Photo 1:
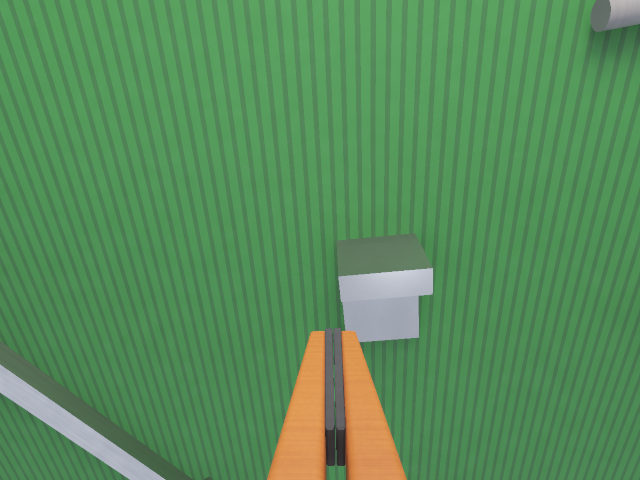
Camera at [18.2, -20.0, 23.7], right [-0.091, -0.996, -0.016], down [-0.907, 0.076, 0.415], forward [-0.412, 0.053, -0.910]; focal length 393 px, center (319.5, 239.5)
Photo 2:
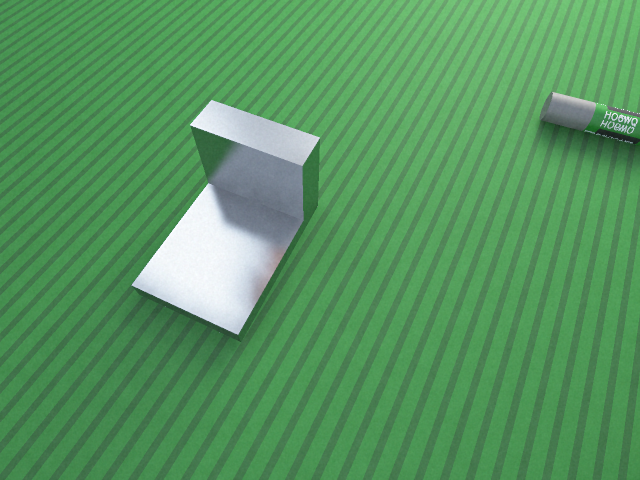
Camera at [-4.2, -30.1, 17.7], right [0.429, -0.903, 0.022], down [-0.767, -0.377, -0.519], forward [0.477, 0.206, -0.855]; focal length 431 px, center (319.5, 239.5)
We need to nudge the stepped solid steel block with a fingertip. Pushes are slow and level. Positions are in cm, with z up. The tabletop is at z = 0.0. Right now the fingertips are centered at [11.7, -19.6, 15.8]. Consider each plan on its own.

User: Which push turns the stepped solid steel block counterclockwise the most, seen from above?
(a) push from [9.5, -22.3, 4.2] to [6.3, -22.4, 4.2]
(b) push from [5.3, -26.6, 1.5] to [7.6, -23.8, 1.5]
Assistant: (b)

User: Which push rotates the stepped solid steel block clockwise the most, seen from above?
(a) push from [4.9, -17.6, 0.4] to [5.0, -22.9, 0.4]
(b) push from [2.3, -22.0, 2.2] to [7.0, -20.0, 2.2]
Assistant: (b)

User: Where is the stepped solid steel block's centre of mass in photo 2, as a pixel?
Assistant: [245, 205]
